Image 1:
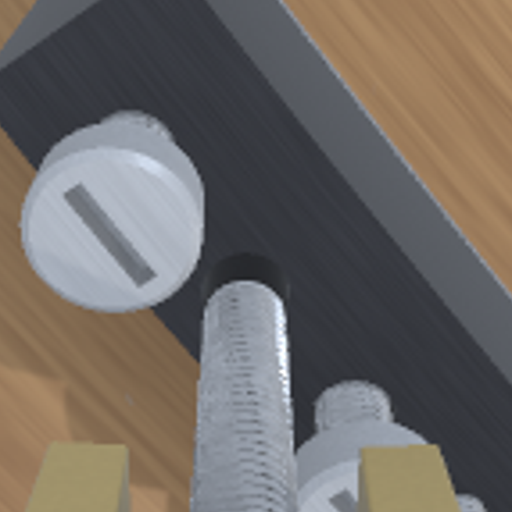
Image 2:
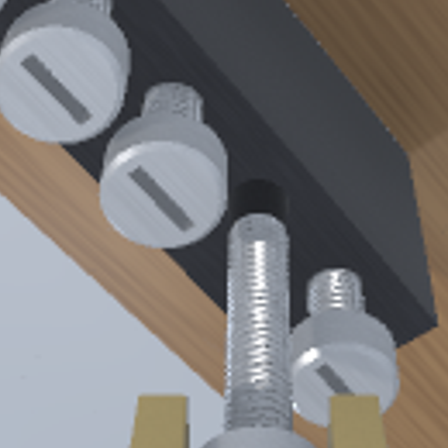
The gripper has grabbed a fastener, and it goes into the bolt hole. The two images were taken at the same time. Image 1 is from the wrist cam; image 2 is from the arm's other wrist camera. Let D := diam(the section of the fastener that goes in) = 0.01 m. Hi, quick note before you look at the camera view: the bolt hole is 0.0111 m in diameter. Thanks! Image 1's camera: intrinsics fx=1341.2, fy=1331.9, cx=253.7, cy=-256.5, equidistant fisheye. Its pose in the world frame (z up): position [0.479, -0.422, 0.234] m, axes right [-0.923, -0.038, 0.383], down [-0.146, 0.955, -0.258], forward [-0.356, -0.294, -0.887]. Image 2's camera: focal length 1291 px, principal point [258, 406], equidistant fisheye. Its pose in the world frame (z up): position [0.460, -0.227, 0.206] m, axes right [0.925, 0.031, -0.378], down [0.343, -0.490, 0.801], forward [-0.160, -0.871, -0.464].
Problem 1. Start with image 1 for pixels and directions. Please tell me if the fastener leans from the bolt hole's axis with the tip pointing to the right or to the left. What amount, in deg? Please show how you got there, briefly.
Tip at [244, 315]
30 mm back along its center line: [244, 441]
If it were straight, that would be at [244, 441]
The difference has a component of 0.0 px to the right
At about 10.12 px/mm, that's 0.0 / 10.12 = 0.0 mm
Its back end leans asin(0.0 / 30) = 0° that way
So: 0°
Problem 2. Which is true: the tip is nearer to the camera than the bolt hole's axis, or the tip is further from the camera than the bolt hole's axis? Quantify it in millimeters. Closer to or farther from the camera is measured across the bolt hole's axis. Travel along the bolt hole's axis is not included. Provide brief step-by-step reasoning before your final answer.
Image 1: tip at [244, 315], bolt hole at [245, 292]
Image 2: tip at [258, 236], bolt hole at [257, 206]
Let g be the gap along the axis, d the offset away from image 1's camera, and s the offset to the right in image 1
s ≈ -0.1 mm
In image 1 it looks 2.9 mm out along the axis: 0.42 g + 0.91 d = 2.9
In image 2 it looks 5.0 mm out along the axis: 0.55 g - 0.84 d = 5.0
Solving: g = 8.2 mm, d = -0.6 mm
So: Nearer, 0.6 mm
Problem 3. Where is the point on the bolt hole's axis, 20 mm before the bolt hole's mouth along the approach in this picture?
[245, 365]
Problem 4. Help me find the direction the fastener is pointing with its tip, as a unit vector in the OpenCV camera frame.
[0.00, -0.02, 1.00]
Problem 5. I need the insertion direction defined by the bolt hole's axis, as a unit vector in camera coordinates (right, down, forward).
[0.00, -0.02, 1.00]
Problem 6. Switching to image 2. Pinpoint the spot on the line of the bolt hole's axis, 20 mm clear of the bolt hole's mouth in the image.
[257, 274]
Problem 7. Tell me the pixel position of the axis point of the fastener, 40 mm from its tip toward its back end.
[258, 394]
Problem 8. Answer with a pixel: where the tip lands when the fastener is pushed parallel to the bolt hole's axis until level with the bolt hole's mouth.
[258, 209]
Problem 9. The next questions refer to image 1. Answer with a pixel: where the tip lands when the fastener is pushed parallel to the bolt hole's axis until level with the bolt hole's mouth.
[245, 287]
